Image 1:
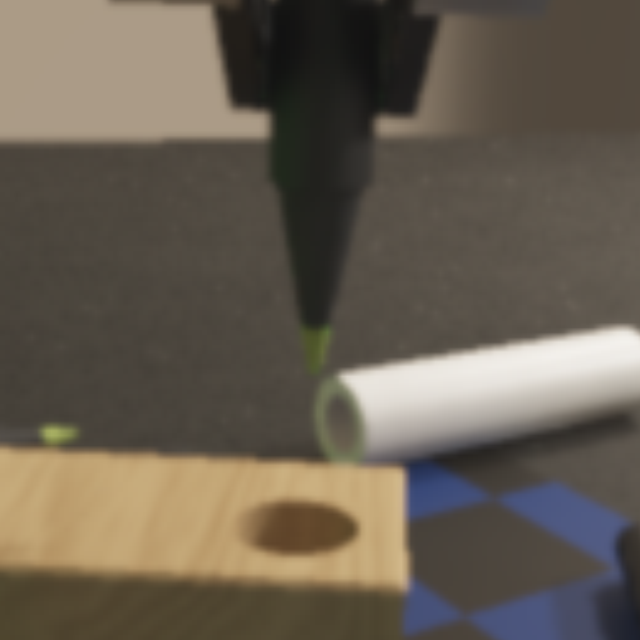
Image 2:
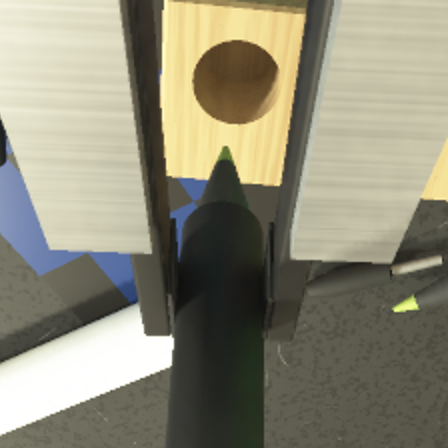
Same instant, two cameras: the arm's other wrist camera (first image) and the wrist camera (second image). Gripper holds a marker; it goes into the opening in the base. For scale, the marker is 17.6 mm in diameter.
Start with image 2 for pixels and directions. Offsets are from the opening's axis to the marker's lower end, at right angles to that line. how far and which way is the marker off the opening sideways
2 mm left

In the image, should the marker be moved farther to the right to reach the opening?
Yes
